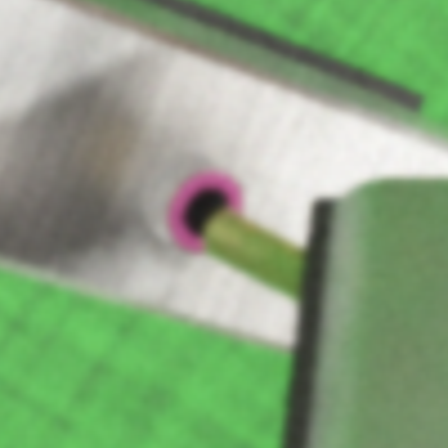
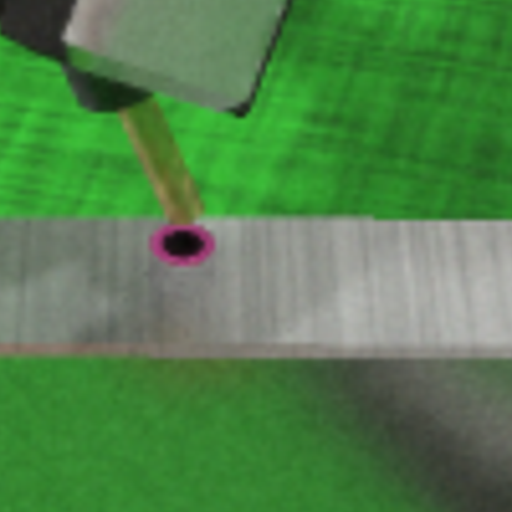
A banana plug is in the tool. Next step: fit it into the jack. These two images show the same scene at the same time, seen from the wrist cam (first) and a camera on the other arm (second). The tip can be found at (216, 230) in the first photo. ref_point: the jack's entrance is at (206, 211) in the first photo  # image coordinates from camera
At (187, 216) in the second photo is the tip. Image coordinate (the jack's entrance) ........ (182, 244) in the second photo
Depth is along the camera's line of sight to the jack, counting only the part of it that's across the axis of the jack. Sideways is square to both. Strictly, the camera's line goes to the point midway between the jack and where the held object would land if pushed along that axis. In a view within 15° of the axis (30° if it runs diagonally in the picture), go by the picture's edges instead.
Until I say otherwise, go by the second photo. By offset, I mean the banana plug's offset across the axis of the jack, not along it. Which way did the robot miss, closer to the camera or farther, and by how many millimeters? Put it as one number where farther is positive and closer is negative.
+0.7 mm
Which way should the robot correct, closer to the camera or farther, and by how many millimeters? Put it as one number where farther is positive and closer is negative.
-0.7 mm
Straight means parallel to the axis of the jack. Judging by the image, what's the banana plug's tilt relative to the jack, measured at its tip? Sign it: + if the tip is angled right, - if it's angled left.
21°
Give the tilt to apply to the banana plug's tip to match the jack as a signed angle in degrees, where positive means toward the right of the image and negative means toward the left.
-21°
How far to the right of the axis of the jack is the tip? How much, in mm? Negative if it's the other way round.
0.5
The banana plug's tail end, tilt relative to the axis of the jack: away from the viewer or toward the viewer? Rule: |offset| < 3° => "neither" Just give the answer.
neither
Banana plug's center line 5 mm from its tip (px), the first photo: (264, 255)
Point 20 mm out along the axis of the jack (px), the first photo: (338, 296)
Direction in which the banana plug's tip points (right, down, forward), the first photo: [-0.79, -0.30, 0.54]
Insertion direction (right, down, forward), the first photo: [-0.57, -0.19, 0.80]
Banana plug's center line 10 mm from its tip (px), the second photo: (153, 141)
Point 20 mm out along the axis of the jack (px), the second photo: (185, 82)
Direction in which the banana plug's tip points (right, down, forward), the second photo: [0.35, 0.68, 0.64]
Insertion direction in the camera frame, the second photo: [0.00, 0.73, 0.69]
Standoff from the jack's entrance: 3.1 mm
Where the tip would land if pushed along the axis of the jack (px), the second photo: (187, 239)
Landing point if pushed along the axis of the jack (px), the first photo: (197, 218)
